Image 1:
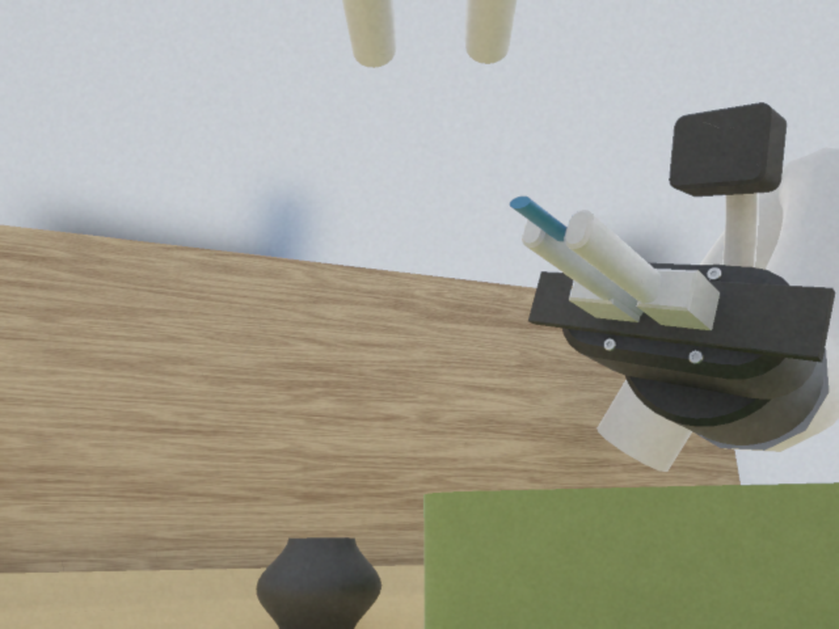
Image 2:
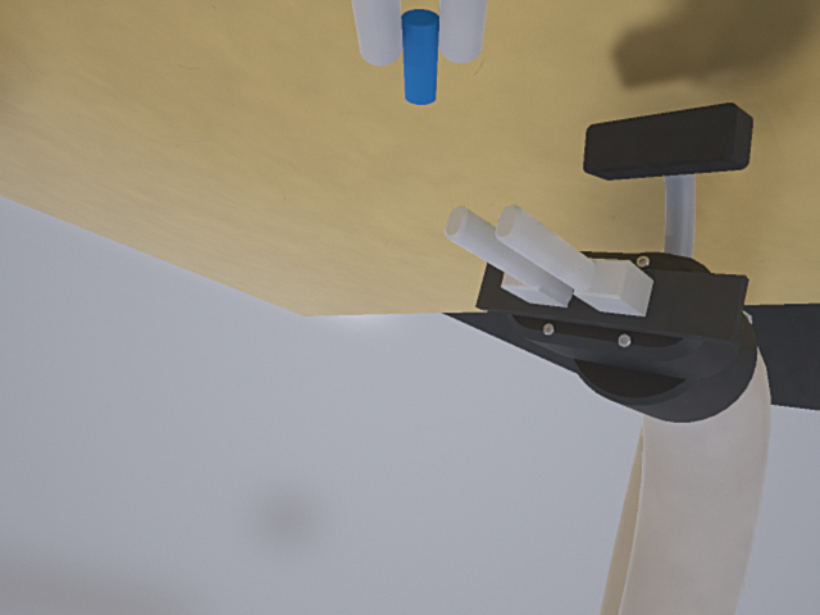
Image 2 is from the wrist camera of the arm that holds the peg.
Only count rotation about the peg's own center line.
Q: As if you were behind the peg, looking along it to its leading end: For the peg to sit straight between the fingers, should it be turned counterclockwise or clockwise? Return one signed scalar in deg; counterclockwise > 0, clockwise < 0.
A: 5
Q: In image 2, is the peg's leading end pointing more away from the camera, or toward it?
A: Away
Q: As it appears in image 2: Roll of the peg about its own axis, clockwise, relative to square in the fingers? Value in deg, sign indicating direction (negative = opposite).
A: 5
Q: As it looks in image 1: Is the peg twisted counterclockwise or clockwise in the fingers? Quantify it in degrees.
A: Counterclockwise, 5°
